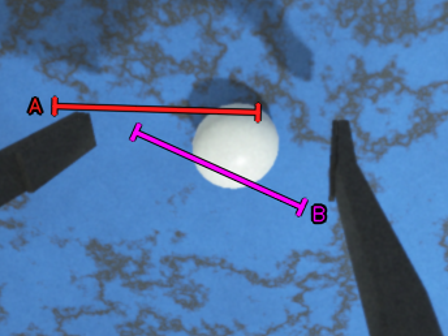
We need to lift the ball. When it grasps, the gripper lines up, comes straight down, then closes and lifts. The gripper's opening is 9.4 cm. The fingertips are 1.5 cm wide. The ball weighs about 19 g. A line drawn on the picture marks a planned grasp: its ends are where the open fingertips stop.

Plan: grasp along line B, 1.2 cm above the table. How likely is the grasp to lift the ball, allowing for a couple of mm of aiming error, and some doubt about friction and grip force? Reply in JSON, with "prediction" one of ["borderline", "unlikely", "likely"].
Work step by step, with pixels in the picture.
Open fingertips: (135, 132) and (301, 207)
Way in: clear.
The fingers overlap it by 1.9 cm from their tips.
They only catch its edge, so the first finger pushes it aside.
Answer: {"prediction": "unlikely"}
